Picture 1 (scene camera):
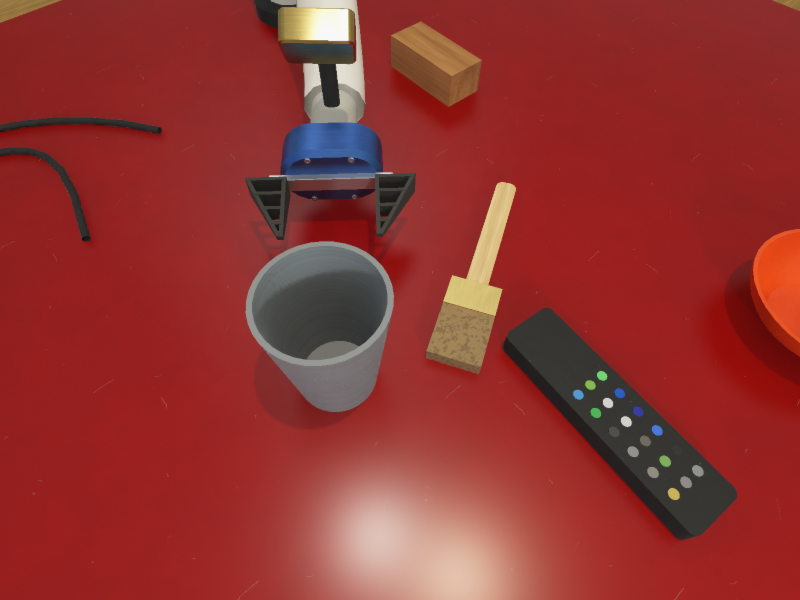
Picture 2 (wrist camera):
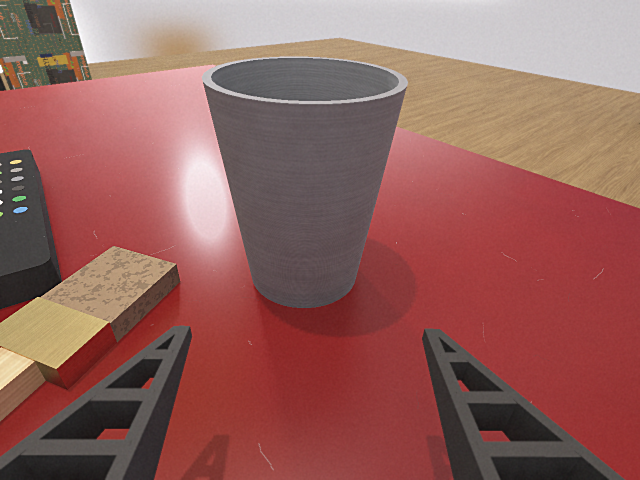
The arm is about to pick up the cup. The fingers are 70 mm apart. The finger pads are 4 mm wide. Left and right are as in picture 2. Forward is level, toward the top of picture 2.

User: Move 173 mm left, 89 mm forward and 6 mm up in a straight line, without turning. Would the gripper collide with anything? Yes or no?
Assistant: No
